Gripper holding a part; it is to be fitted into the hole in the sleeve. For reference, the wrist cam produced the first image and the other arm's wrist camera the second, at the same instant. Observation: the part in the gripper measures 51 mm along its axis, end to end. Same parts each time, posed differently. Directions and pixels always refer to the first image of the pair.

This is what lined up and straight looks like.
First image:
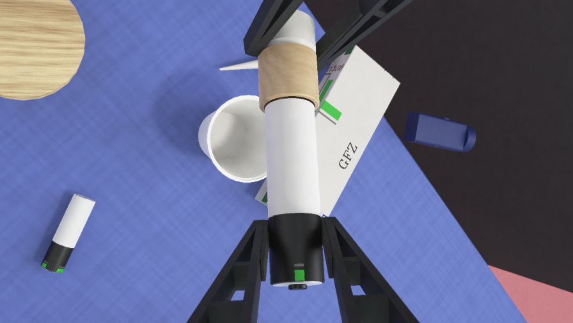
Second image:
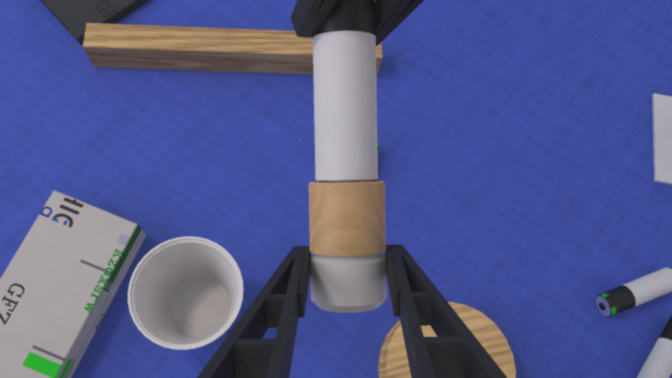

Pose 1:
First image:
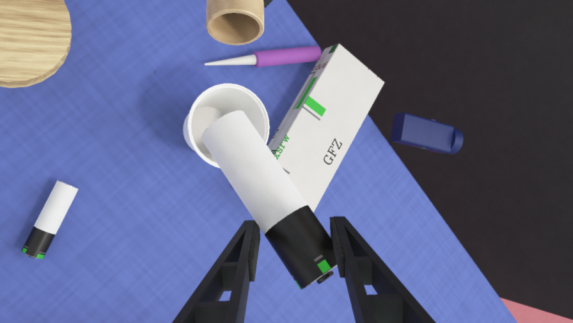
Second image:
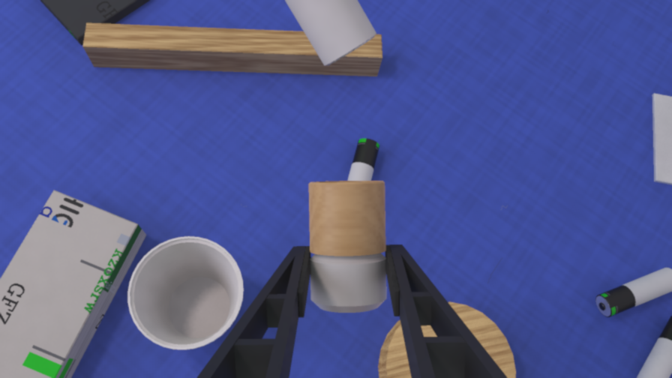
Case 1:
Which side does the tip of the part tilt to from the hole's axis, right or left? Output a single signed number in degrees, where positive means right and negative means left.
-32
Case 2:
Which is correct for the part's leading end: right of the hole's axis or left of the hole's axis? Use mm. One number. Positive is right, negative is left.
-3.5
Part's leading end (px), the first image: [222, 125]

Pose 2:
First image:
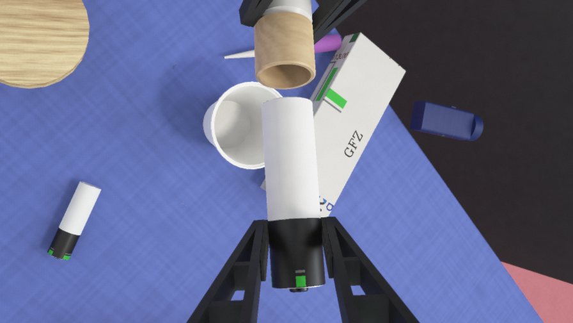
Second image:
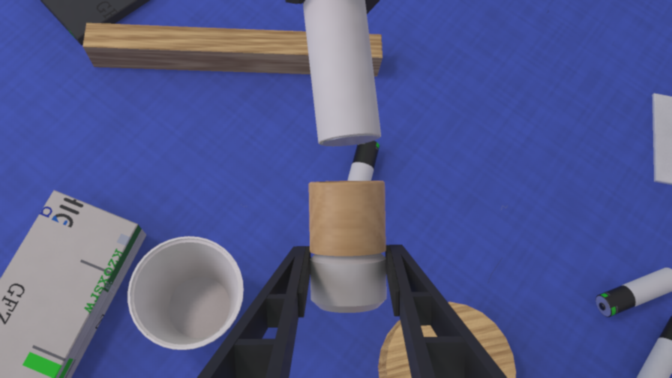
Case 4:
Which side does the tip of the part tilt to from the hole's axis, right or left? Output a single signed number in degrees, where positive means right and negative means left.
-1
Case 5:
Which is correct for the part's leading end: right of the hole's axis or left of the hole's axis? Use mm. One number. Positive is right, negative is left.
0.0
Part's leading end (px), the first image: [286, 103]

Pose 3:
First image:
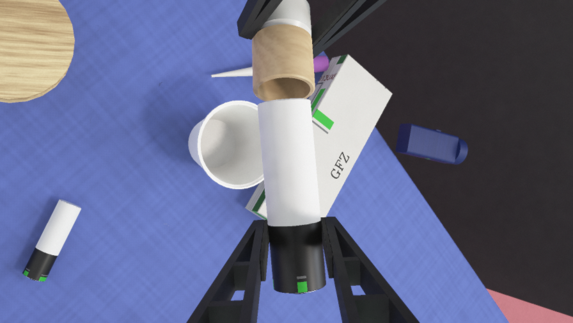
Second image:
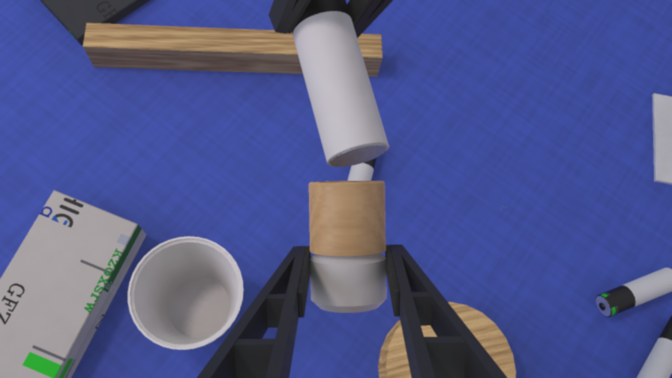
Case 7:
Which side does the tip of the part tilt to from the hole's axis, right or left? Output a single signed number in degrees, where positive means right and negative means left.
-3
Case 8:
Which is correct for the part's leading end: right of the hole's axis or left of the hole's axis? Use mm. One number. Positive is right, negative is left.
-0.2
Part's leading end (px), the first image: [283, 101]
